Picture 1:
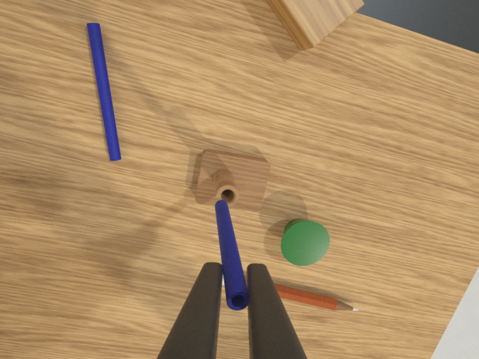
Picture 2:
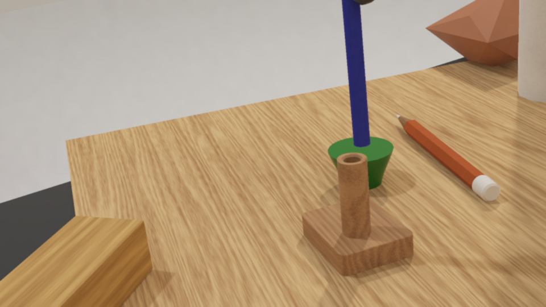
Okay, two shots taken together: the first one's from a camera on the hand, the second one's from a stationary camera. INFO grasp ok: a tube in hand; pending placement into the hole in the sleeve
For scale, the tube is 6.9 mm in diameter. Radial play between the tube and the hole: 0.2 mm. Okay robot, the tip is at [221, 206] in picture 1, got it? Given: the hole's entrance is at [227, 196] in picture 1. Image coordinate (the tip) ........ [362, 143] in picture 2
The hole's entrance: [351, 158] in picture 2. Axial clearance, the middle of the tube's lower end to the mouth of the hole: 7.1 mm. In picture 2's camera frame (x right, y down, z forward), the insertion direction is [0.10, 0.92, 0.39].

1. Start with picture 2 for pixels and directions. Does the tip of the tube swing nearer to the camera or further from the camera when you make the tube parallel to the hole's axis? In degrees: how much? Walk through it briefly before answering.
If it were straight, the tube would be seen about 67° from end-on
It's seen about 67° from end-on
Its rear end leans 67 - 67 = 0°
Final answer: 0°
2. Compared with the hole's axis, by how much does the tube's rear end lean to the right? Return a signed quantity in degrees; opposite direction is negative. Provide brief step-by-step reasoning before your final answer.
Tip at [362, 143]
50 mm back along its center line: [352, 24]
If it were straight, that would be at [354, 24]
The difference has a component of 2.2 px to the left
At about 2.61 px/mm, that's 2.2 / 2.61 = 0.8 mm
Its rear end leans asin(0.8 / 50) = 1° that way, so its tip points to the right
Final answer: -1
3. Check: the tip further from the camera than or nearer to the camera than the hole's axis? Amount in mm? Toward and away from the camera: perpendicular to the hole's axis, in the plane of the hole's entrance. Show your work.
Picture 2: tip at [362, 143], hole at [351, 158]
Picture 1: tip at [221, 206], hole at [227, 196]
Let g be the gap along the axis, d the offset away from picture 2's camera, and s the offset to the right in picture 2
s ≈ 4.6 mm
In picture 2 it looks 5.9 mm out along the axis: 0.92 g + 0.4 d = 5.9
In picture 1 it looks -4.5 mm across the axis (right is positive): 0.66 d - 0.75 s = -4.5
Solving: g = 7.1 mm, d = -1.6 mm
Final answer: Nearer, 1.6 mm
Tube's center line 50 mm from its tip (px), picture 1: [229, 252]
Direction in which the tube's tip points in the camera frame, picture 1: [-0.10, -0.27, 0.96]
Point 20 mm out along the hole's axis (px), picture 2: [348, 113]
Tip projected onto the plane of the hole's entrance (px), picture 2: [362, 159]
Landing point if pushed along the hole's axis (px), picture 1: [220, 201]
